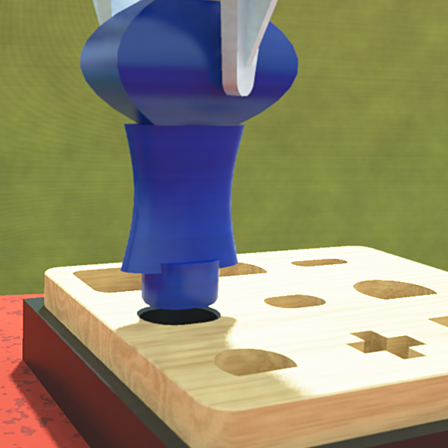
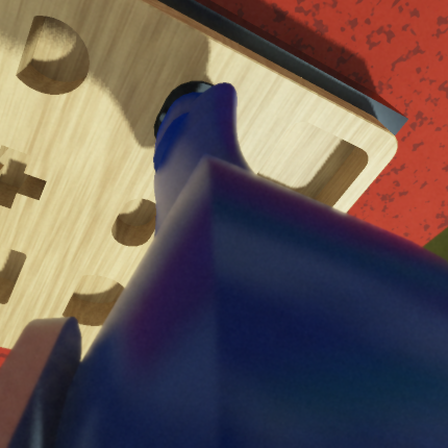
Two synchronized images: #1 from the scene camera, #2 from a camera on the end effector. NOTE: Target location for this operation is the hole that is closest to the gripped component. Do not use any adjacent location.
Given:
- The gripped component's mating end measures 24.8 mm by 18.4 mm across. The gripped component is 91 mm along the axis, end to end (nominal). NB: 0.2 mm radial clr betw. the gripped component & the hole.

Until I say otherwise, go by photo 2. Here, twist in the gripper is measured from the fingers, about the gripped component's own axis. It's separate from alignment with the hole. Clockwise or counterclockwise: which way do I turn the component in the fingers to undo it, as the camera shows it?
counterclockwise

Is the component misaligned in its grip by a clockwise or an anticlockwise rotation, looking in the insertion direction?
Clockwise

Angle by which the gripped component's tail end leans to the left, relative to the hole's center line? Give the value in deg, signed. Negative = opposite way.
0
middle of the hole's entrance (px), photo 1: (178, 313)
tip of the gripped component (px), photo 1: (179, 300)
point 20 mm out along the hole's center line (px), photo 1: (181, 251)
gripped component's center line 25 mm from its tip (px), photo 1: (182, 221)
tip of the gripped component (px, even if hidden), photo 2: (192, 128)
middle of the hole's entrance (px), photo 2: (192, 122)
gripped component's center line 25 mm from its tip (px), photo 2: (194, 176)
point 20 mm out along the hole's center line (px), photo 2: (193, 155)
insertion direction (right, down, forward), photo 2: [-0.07, -0.46, 0.88]
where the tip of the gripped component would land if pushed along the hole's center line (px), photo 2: (192, 122)
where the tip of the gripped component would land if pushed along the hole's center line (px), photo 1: (179, 313)

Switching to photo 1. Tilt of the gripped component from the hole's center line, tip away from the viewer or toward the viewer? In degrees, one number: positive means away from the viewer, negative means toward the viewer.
0

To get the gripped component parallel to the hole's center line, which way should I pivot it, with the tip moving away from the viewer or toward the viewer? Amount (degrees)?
0 deg
